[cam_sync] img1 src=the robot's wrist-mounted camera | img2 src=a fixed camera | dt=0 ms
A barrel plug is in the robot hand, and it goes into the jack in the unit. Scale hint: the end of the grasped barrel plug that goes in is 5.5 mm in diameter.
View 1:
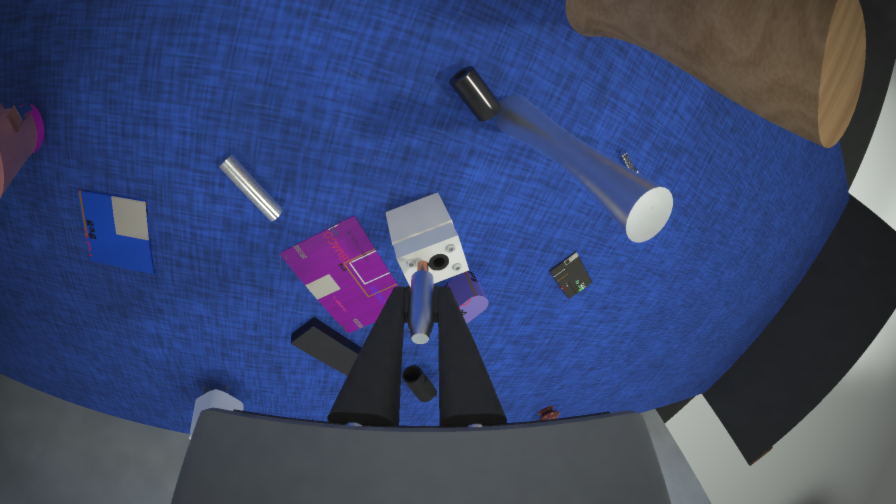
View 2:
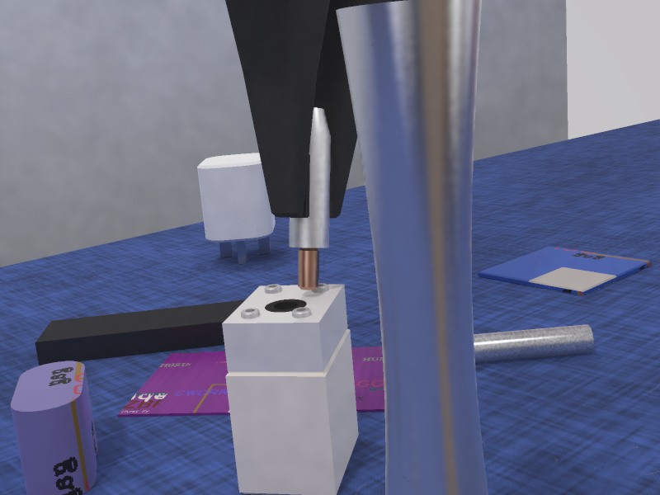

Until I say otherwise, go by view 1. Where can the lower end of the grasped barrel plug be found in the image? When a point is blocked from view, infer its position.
[423, 263]

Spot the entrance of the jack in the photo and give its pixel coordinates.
[438, 262]

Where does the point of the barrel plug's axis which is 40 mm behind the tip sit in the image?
[420, 326]

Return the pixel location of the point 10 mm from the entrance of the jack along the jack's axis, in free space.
[443, 274]

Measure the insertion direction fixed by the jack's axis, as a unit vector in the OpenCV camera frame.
[-0.25, -0.58, 0.77]

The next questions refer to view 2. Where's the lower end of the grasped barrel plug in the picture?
[308, 289]

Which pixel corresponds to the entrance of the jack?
[285, 305]

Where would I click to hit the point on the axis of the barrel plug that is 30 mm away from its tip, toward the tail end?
[310, 173]

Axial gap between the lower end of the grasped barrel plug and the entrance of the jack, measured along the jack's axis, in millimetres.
2.0 mm

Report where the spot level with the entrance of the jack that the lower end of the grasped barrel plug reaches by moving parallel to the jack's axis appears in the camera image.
[309, 296]

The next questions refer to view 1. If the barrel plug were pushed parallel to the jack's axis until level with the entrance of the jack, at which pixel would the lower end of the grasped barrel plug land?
[422, 261]

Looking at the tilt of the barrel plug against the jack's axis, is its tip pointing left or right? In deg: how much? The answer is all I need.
Right, 12°

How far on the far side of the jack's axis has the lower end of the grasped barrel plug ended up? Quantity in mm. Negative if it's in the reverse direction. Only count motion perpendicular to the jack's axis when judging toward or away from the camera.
-4.0
